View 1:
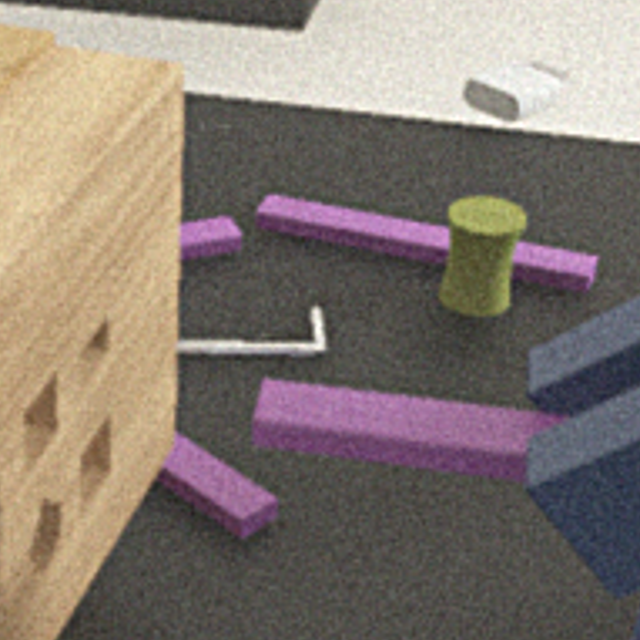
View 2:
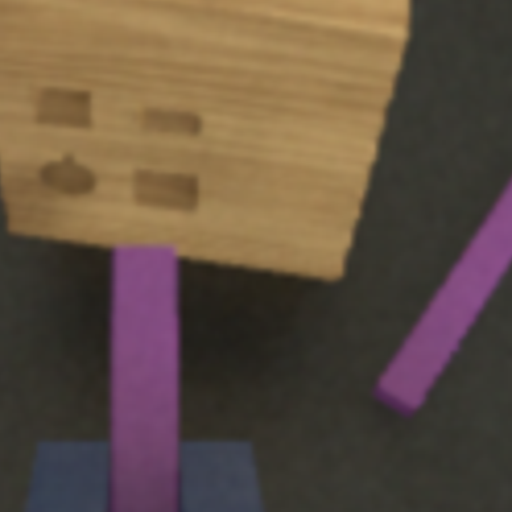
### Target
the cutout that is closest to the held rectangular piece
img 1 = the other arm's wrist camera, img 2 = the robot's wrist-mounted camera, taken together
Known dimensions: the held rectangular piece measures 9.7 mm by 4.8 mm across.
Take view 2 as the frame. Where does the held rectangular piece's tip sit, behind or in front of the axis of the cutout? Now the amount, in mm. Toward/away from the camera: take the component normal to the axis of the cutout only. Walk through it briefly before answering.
View 2: tip at [144, 254], cutout at [167, 120]
View 1: tip at [258, 411], cutout at [94, 351]
Let g be the gap along the axis, d the offset away from view 2's camera, and s the offset to the right in view 2
s ≈ 0.6 mm
In view 2 it looks 21.4 mm out along the axis: 0.78 g + 0.62 d = 21.4
In view 1 it looks 3.1 mm across the axis (down is positive): 0.86 d - 0.51 s = 3.1
Solving: g = 24.3 mm, d = 4.0 mm
So: 4.0 mm behind
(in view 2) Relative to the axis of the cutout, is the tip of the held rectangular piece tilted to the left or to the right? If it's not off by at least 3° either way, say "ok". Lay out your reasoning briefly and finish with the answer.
Tip at [144, 254]
30 mm back along its center line: [144, 427]
If it were straight, that would be at [110, 425]
The difference has a component of 33.6 px to the right
At about 6.81 px/mm, that's 33.6 / 6.81 = 4.9 mm
Its rear end leans asin(4.9 / 30) = 9° that way, so its tip points to the left
So: Left
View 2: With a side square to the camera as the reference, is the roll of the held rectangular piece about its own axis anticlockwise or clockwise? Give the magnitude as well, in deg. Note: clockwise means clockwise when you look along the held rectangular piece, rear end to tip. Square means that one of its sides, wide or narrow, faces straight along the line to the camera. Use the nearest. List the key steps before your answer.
Across its tip, its midline runs from [113, 254] to [175, 254]
Square to the camera, that would run from [113, 254] to [175, 254]
So it's rolled about 0°
So: 0°
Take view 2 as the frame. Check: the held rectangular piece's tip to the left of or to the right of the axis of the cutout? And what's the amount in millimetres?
0.6 mm right
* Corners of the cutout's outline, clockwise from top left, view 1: [109, 313], [109, 348], [79, 390], [78, 353]
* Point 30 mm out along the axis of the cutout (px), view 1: [300, 398]
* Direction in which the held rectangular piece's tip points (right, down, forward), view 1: [-0.96, -0.12, 0.26]
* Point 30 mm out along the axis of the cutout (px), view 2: [137, 271]
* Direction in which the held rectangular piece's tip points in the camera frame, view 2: [0.00, -0.92, 0.40]
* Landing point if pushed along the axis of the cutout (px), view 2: [168, 135]
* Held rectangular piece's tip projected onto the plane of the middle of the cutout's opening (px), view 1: [95, 373]
